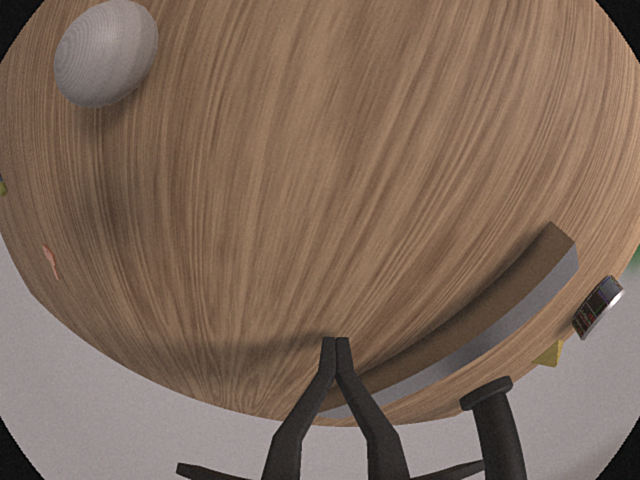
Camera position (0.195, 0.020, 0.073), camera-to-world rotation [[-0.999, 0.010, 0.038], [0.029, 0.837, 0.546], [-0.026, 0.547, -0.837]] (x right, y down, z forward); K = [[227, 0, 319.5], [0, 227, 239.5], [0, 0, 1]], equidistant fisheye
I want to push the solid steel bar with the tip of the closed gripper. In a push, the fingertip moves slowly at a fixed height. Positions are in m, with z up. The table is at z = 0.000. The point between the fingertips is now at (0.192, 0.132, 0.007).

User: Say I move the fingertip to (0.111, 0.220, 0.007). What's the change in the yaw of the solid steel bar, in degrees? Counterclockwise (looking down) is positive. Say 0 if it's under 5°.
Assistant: 32
